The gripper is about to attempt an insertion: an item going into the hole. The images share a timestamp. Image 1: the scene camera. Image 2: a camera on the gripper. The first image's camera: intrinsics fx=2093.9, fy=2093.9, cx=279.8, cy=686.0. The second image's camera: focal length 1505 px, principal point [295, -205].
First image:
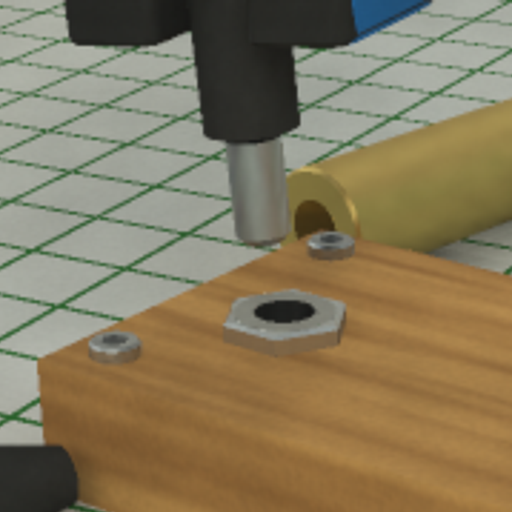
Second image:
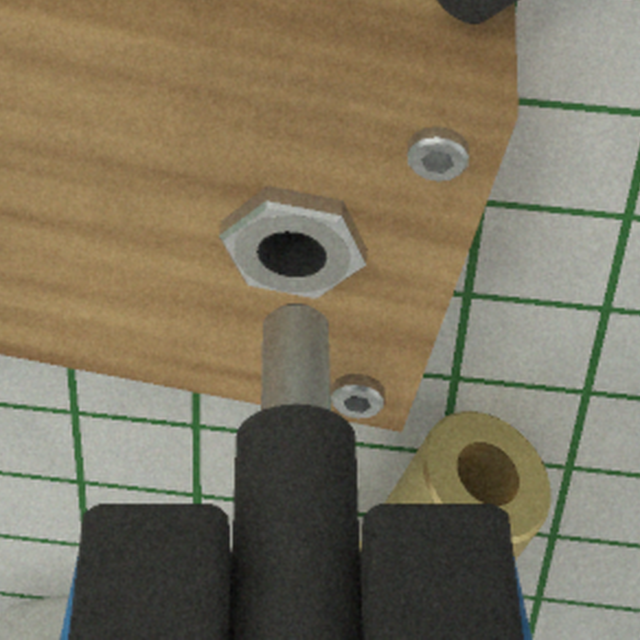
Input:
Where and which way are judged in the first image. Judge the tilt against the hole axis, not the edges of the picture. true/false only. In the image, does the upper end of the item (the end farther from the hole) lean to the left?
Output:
true

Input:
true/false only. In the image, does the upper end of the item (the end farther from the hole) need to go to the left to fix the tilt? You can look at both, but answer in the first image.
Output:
false

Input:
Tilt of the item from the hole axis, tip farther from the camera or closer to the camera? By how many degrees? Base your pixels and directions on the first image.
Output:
Closer, 3°

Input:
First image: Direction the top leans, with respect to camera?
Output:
Away from the camera.

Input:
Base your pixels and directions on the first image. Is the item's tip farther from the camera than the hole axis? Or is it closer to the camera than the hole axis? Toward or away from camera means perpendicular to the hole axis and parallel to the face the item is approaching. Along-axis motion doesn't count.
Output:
Closer

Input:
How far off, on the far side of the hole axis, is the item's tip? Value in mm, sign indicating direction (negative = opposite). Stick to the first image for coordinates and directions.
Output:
-1.0
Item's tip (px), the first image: [264, 240]
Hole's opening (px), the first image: [284, 311]
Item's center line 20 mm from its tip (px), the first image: [241, 32]
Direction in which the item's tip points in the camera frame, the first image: [0.10, 0.87, 0.47]
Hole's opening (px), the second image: [291, 254]
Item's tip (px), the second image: [295, 317]
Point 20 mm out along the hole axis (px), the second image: [265, 464]
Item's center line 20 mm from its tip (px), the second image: [295, 554]
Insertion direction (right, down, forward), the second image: [0.10, -0.56, 0.82]
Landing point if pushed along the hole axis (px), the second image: [304, 242]
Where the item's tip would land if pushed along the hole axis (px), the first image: [266, 315]
